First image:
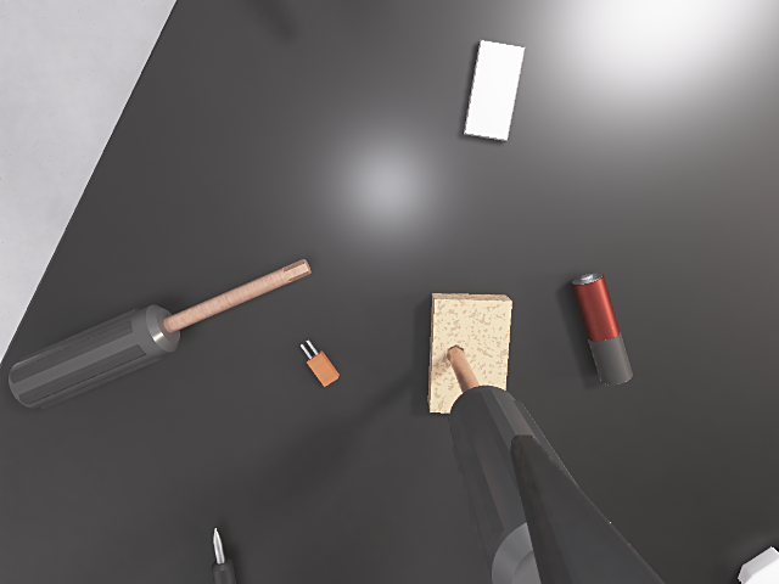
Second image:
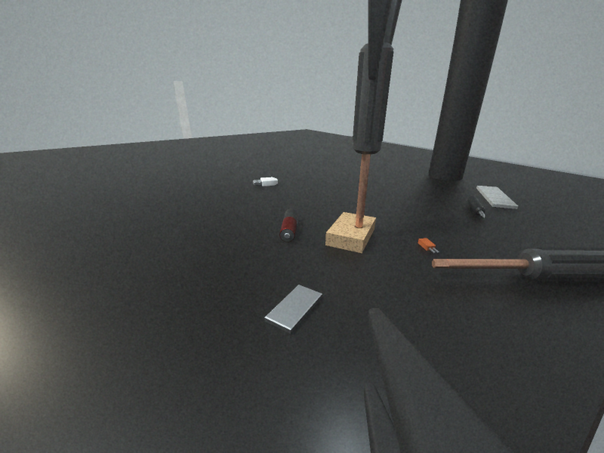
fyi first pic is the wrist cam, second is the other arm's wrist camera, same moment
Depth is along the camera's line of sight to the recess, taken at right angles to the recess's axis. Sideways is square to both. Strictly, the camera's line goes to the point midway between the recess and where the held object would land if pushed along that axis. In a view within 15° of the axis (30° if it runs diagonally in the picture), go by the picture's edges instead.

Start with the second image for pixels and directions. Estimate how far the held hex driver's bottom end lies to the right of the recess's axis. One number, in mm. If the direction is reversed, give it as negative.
0.0
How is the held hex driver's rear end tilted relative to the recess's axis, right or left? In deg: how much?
0°
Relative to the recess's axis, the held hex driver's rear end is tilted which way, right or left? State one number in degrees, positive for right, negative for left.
0
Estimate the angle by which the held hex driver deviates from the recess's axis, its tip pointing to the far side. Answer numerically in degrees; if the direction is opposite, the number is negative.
+2
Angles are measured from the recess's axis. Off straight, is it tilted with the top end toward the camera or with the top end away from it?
Top toward
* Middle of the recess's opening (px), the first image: (455, 353)
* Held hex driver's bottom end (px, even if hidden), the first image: (455, 354)
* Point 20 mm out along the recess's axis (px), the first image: (461, 369)
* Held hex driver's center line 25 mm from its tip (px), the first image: (463, 372)
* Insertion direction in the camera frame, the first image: [0.00, -0.20, 0.98]
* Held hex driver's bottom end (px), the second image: (359, 226)
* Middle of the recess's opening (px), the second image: (358, 226)
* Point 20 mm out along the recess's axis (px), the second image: (361, 206)
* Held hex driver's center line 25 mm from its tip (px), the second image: (361, 201)
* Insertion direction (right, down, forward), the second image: [-0.01, 0.89, 0.45]
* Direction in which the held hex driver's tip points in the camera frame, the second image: [0.01, 0.88, 0.48]
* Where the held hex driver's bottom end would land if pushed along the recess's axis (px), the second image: (359, 226)
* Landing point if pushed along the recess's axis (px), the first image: (455, 353)
